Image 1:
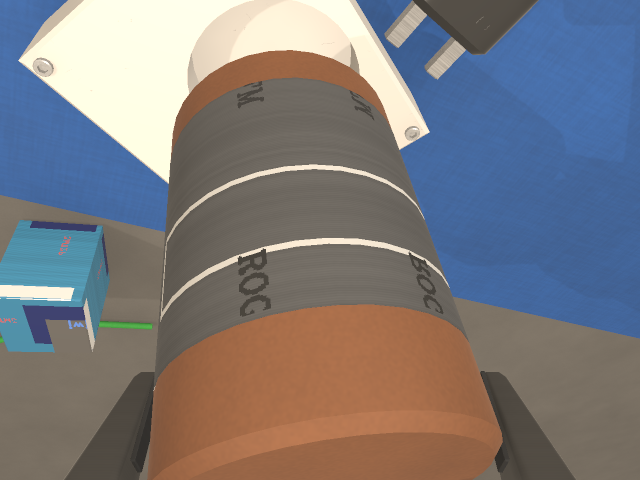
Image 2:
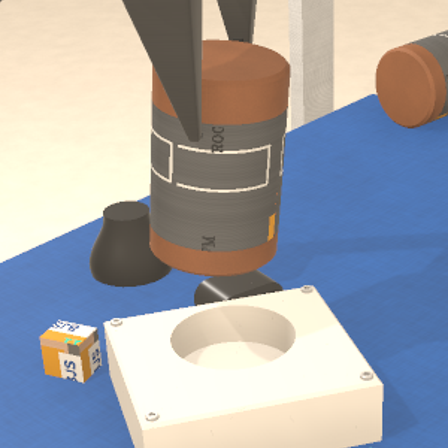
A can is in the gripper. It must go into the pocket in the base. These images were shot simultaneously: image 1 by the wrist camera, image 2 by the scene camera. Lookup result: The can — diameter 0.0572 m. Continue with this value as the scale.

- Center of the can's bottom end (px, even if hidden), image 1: [282, 144]
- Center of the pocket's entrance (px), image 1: [275, 87]
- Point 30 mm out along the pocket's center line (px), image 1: [280, 136]
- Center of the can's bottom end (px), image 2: [213, 248]
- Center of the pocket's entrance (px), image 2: [232, 336]
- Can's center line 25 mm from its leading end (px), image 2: [215, 197]
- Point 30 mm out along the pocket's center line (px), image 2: [229, 279]
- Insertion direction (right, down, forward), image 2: [0.06, 0.85, 0.53]
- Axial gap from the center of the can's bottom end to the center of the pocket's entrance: 44 mm
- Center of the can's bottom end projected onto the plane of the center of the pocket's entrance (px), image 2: [218, 333]
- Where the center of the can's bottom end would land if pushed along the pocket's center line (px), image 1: [275, 67]
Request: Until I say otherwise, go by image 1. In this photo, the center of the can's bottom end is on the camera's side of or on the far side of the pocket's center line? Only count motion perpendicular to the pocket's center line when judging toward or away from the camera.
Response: Camera's side
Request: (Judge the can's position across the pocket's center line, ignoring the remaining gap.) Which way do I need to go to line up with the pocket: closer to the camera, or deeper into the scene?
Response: Deeper into the scene.
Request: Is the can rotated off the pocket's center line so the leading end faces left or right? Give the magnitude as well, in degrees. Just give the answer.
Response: 2° left
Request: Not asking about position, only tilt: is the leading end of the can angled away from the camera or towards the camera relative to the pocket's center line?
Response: Towards
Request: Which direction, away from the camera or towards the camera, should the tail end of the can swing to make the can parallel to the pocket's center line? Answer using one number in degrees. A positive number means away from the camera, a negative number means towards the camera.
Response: -5
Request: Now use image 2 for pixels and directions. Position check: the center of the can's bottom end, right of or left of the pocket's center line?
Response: Left
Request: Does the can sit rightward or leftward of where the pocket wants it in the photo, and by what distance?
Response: Leftward, 7 mm
